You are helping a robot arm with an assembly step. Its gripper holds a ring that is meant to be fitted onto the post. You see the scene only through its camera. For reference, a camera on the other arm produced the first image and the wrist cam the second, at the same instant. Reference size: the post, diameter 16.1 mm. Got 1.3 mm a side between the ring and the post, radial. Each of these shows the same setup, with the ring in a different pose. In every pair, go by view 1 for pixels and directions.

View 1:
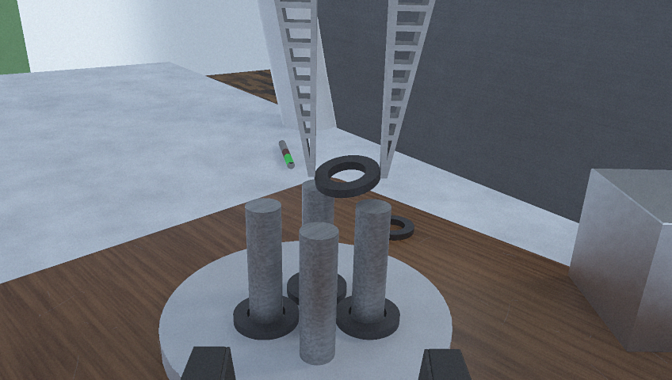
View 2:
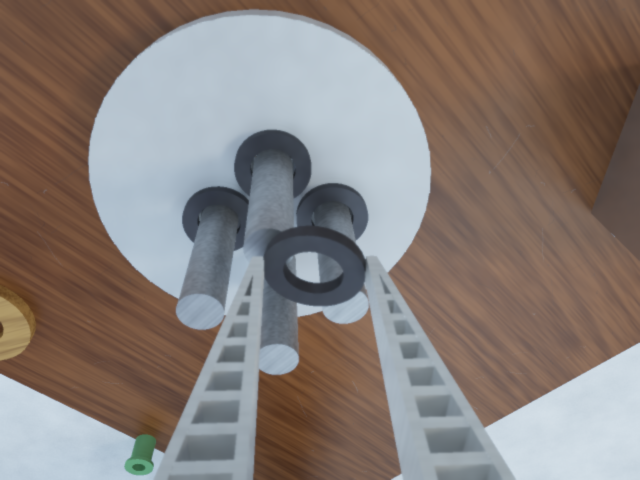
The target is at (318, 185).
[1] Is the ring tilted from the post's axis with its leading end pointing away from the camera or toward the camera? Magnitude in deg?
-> 11° away
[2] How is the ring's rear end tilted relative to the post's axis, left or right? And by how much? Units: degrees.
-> 9° left
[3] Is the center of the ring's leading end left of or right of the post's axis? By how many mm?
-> 14.4 mm right

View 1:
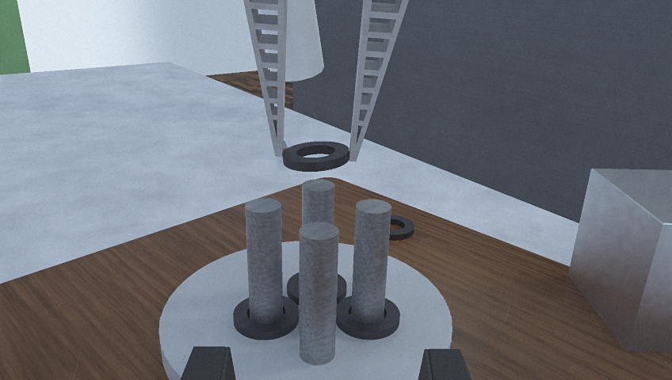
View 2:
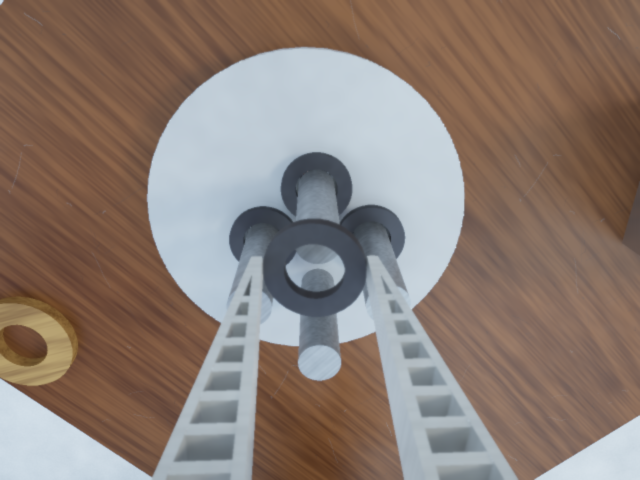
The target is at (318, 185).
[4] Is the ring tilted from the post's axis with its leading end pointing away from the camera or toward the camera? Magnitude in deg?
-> 0°
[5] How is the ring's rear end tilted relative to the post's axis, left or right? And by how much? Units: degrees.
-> 5° left
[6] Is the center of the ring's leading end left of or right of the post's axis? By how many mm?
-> 1.1 mm left

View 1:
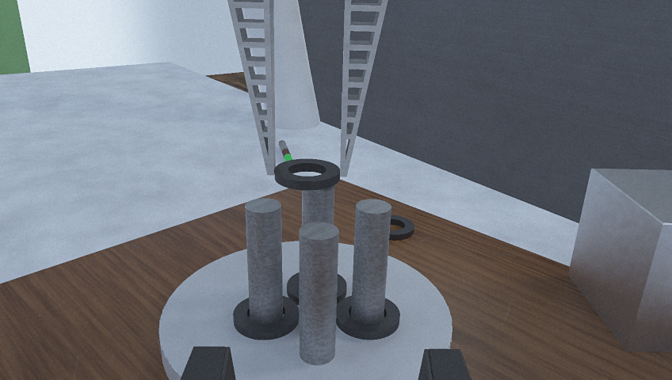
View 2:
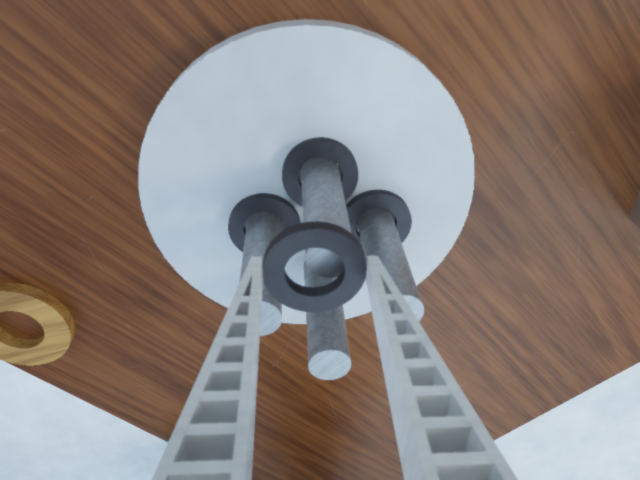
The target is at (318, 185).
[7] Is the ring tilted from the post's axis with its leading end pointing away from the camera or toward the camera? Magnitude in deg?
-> 0°
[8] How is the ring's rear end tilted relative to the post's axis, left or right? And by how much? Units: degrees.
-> 0°
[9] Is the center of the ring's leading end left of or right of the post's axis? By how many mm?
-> 5.4 mm left
